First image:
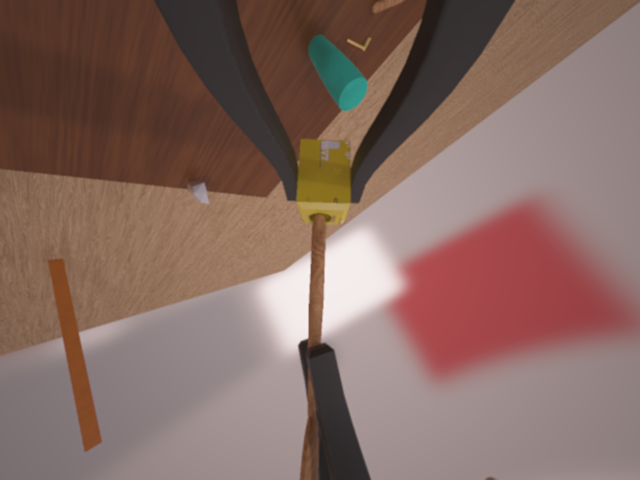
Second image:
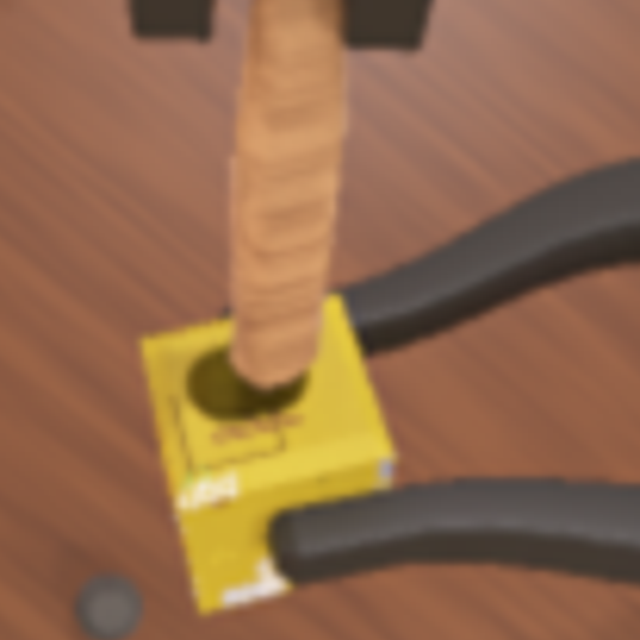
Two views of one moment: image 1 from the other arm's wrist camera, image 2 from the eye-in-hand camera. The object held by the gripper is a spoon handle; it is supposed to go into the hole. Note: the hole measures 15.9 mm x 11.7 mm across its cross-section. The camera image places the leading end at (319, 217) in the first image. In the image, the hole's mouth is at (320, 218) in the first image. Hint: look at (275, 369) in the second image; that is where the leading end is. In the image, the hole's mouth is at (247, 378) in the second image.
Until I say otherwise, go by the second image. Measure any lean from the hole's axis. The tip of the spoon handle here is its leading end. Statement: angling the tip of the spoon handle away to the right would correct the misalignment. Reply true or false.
true
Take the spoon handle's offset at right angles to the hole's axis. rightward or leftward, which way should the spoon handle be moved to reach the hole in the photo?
leftward
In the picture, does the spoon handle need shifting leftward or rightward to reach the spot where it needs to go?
It needs shifting leftward.
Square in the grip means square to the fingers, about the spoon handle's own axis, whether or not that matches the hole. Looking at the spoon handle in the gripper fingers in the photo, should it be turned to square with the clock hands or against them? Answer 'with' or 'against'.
with
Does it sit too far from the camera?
Yes.
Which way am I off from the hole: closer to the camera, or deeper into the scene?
Deeper into the scene.
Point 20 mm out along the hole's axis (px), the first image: (318, 256)
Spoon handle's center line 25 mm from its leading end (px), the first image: (317, 265)
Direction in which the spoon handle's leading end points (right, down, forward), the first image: [0.04, -0.96, 0.28]
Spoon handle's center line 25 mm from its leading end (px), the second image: (282, 245)
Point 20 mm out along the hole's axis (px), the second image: (241, 285)
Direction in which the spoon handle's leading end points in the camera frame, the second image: [-0.02, 0.58, 0.82]
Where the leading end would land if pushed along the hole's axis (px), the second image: (275, 371)
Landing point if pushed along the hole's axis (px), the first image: (319, 216)
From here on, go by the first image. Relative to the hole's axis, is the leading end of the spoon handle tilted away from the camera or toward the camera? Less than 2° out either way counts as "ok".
Away
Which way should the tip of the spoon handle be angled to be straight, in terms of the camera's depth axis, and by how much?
Toward the camera, 3°
